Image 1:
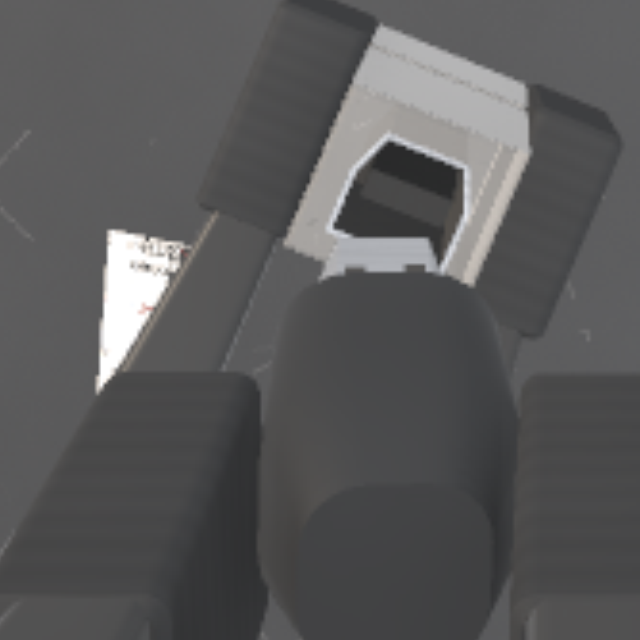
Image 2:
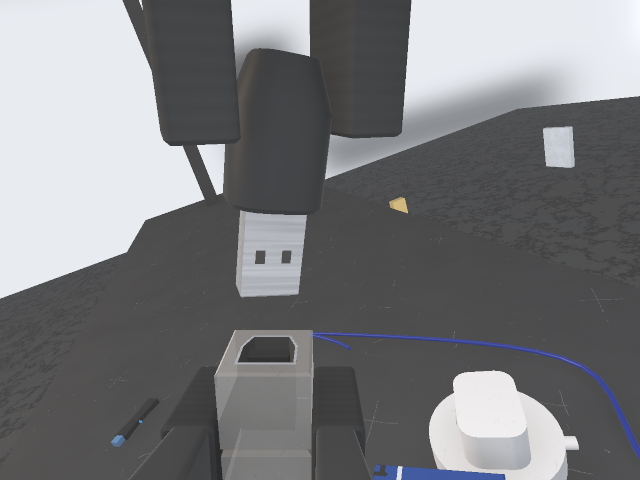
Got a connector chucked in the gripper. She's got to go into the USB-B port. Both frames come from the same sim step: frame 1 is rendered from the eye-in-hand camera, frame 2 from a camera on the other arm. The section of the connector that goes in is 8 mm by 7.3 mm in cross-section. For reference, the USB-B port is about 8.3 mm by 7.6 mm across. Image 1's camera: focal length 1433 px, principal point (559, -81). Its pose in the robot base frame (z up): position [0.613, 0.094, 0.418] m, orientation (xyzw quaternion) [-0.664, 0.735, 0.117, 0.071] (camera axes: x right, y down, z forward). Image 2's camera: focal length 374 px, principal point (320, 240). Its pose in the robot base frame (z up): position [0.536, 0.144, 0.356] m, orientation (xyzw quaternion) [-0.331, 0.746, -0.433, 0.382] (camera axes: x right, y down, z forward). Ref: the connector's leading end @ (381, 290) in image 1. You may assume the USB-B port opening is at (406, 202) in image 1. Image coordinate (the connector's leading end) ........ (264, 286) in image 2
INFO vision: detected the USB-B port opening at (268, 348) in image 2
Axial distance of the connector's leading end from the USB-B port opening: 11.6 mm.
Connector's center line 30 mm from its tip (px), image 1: (395, 573)
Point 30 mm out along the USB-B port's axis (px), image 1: (366, 382)
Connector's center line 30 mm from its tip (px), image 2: (282, 61)
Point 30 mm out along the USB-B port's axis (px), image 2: (261, 155)
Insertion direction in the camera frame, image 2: [0.00, 0.97, 0.26]
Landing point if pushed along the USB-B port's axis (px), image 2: (267, 357)
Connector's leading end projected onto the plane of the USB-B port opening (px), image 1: (394, 230)

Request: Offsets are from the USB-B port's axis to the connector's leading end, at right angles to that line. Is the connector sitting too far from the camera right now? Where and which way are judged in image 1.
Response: Yes

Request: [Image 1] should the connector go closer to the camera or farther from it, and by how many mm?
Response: closer to the camera, 2.3 mm

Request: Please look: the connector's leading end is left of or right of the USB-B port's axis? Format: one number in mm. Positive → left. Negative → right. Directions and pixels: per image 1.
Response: 0.3

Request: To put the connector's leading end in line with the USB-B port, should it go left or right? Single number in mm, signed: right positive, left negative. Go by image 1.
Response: 0.3

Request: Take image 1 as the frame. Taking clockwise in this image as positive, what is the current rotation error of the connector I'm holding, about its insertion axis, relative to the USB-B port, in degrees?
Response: -20°

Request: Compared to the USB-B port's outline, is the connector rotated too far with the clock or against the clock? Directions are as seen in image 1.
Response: against
